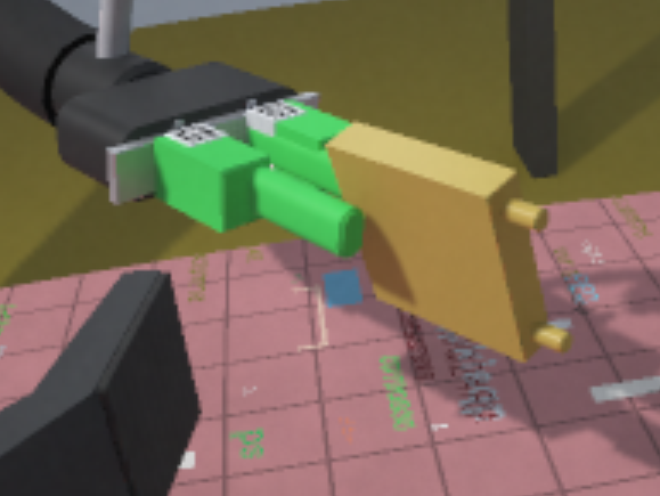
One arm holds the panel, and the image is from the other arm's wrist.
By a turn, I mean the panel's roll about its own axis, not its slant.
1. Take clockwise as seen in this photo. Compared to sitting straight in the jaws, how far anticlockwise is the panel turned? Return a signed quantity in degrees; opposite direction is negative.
20

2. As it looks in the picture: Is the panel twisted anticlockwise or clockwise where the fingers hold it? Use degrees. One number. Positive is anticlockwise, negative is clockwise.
20

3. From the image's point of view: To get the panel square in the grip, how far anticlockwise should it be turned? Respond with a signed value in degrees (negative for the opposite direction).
-20

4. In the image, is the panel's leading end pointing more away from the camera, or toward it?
toward

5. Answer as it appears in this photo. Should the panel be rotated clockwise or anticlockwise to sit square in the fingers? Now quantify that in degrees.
clockwise, 20°
